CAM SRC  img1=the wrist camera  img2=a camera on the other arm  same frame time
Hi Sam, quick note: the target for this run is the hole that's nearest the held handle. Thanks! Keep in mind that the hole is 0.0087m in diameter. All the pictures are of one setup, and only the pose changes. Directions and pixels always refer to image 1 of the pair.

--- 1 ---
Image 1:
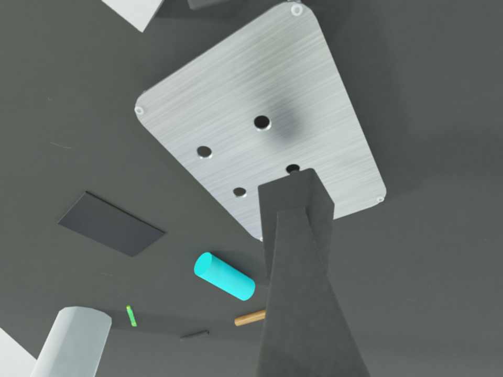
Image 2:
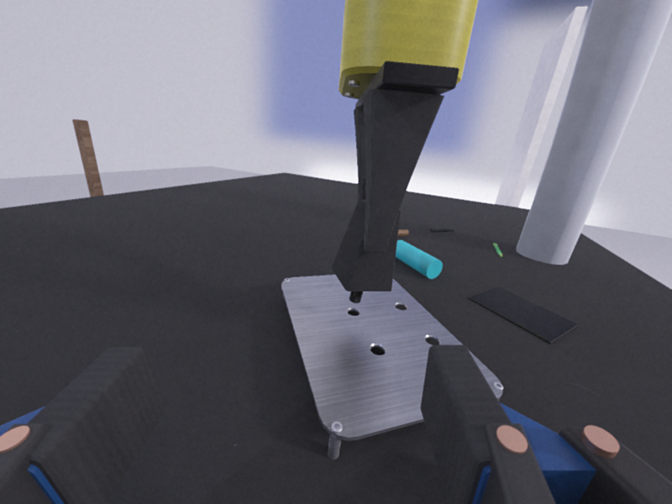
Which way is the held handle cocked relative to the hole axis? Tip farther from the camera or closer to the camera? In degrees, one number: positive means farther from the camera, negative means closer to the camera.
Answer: 0
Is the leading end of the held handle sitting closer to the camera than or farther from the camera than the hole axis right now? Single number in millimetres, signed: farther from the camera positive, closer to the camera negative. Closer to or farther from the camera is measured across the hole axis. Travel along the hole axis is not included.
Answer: -10.2
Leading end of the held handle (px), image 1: [296, 174]
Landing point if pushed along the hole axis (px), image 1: [293, 157]

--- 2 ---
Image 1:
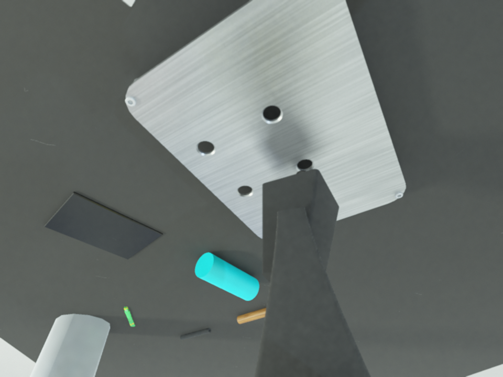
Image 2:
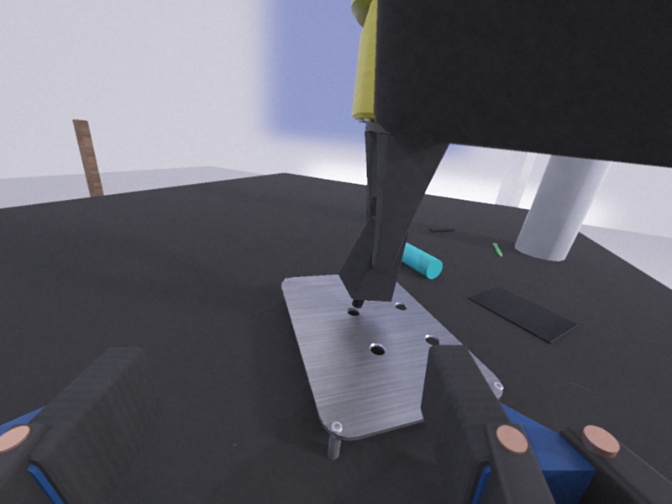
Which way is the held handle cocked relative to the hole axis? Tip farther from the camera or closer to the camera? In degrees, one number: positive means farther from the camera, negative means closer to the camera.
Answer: 4
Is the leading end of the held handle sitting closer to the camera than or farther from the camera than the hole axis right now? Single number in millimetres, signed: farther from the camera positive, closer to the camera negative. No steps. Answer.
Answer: 2.9
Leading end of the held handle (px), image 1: [302, 175]
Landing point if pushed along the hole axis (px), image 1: [302, 170]

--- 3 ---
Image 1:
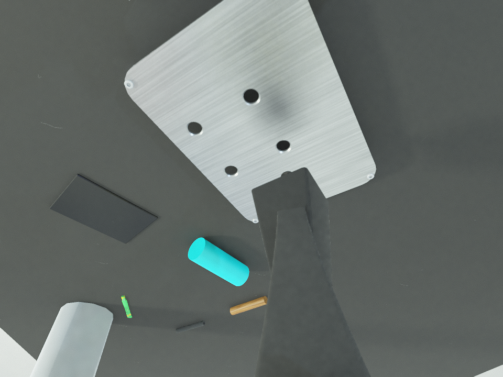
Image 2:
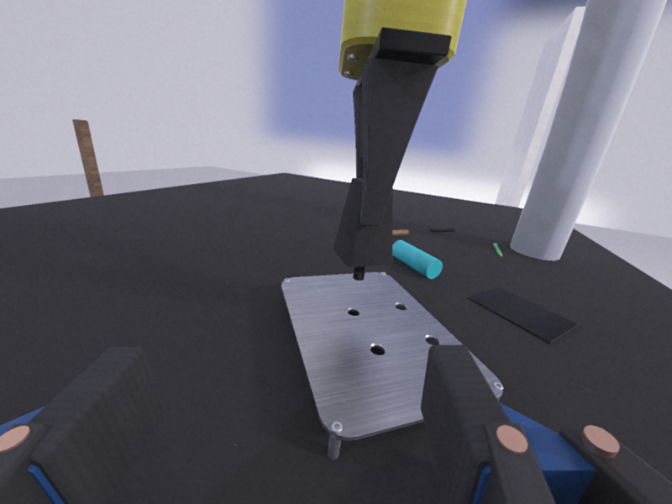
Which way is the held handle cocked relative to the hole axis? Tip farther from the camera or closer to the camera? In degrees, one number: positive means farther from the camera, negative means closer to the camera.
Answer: 0
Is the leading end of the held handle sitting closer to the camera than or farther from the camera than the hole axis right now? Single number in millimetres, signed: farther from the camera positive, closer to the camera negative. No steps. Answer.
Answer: 0.0
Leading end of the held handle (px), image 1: [287, 175]
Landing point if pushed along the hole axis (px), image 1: [283, 146]
